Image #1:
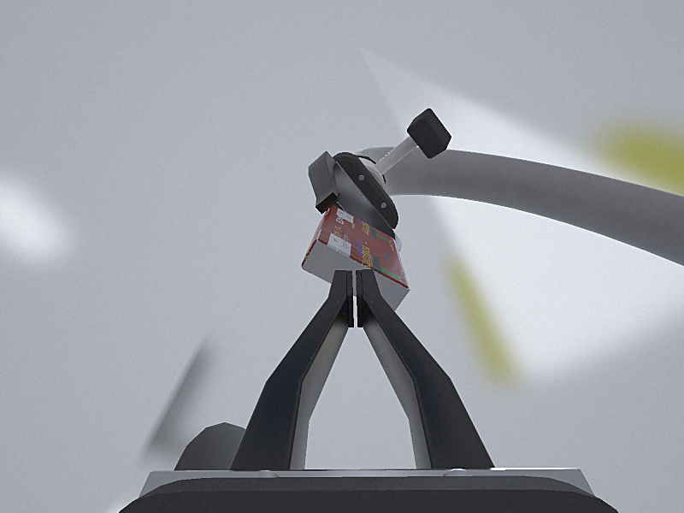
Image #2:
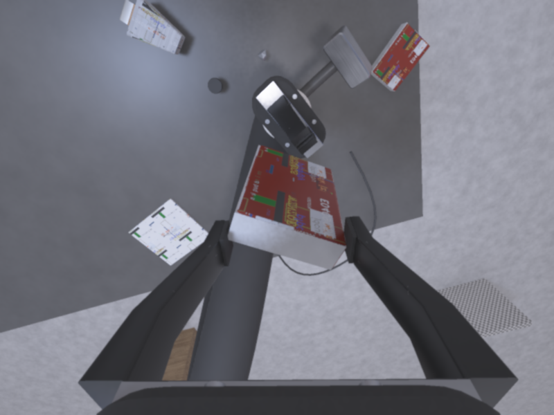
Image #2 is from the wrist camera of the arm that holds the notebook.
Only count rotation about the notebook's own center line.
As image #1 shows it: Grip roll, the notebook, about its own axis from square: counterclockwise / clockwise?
counterclockwise

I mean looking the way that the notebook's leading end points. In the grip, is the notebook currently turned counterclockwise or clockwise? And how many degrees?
clockwise, 21°

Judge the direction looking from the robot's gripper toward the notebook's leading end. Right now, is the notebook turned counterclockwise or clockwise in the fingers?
clockwise

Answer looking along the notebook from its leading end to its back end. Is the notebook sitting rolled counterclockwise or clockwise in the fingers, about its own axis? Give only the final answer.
counterclockwise
